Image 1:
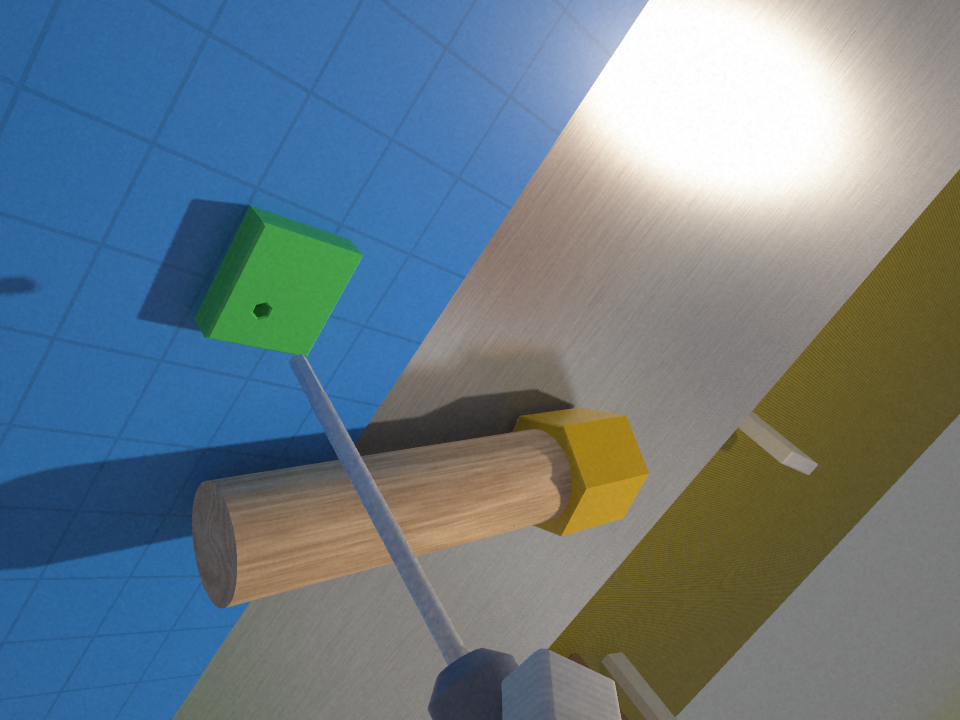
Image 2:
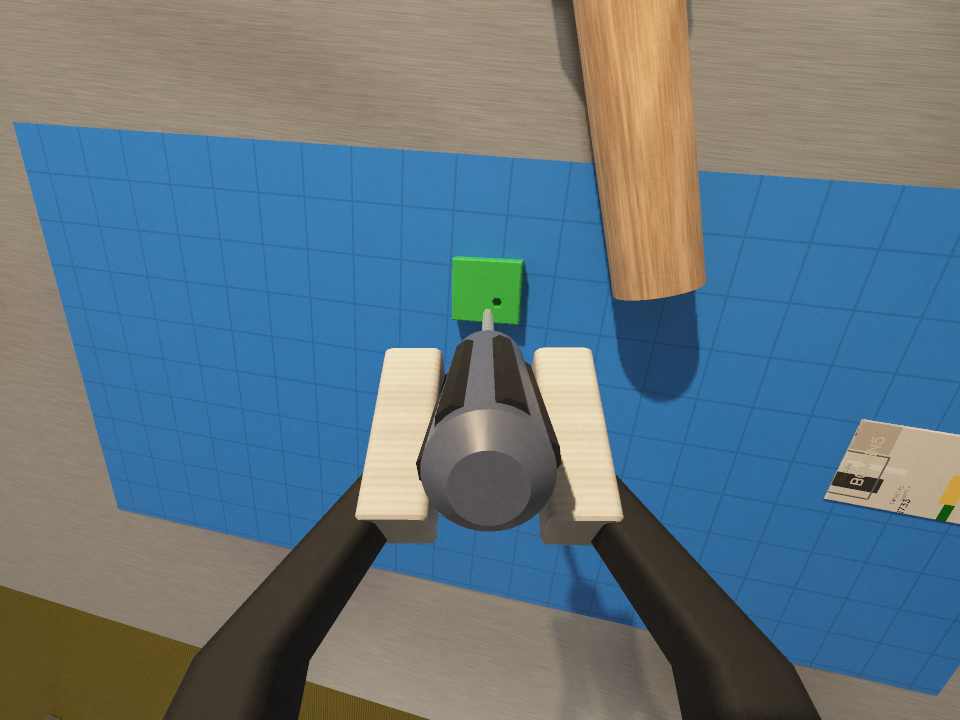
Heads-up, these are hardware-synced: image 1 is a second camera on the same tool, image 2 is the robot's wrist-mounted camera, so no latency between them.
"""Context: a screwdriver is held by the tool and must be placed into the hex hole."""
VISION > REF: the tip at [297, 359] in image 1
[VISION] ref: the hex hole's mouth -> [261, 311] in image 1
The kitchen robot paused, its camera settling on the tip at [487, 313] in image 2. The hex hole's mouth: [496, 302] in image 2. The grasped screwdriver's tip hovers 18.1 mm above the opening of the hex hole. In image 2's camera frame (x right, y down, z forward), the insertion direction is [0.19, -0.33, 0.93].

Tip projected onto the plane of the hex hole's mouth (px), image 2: [495, 302]
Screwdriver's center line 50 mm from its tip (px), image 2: [488, 345]
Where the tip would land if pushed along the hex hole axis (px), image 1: [262, 309]
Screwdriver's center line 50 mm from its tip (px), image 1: [417, 584]
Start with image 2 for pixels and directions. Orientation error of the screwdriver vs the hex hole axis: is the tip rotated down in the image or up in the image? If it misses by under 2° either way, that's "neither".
Down
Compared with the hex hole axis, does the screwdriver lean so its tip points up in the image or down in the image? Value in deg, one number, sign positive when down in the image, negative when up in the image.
4
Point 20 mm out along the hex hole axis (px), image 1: [299, 367]
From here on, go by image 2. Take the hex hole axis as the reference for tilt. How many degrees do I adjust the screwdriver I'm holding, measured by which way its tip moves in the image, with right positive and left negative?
9°
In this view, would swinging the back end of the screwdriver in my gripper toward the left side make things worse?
No
